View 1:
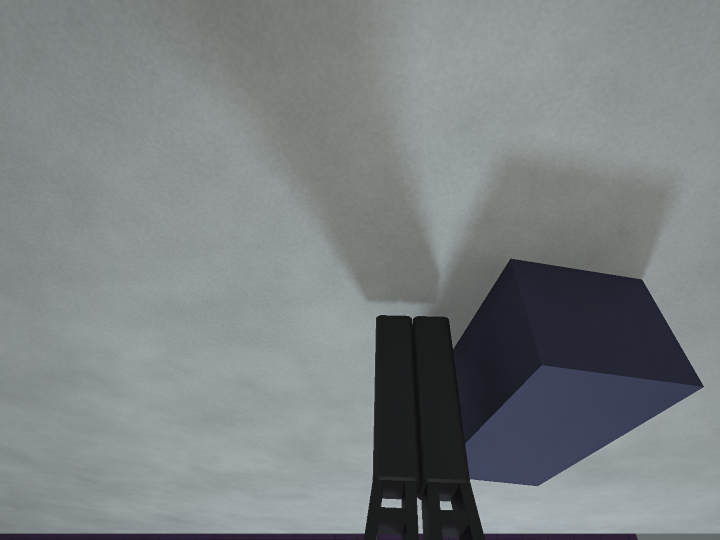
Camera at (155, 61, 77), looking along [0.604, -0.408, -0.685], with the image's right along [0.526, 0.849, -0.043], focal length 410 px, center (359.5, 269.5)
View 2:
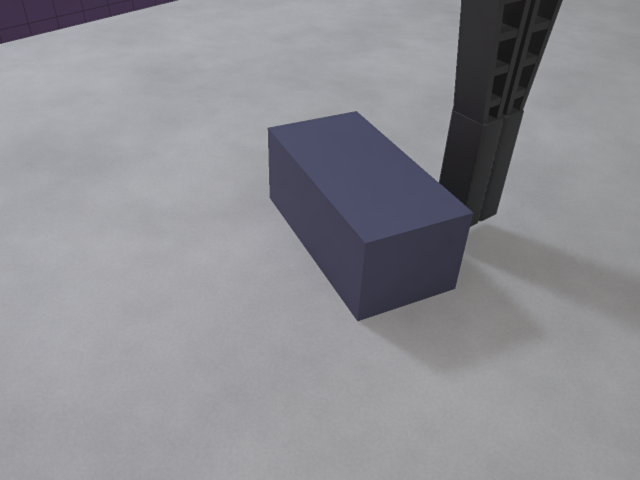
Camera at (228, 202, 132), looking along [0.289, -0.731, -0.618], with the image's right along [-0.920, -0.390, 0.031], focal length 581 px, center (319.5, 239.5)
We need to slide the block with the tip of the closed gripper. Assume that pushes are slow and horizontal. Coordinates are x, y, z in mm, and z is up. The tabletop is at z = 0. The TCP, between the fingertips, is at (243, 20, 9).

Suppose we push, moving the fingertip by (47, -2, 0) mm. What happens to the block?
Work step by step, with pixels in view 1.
The push goes from (410, 330) to (464, 399).
In view 1, it goes mostly down.
The center of mass is at (526, 388). Projected to the push's height, it's at (521, 369).
The push's line passes left of the center of mass.
Pushing down, left of the center of mass, turns it counterclockwise.
Answer: It slides, and turns counterclockwise by about 25° (seen from above).
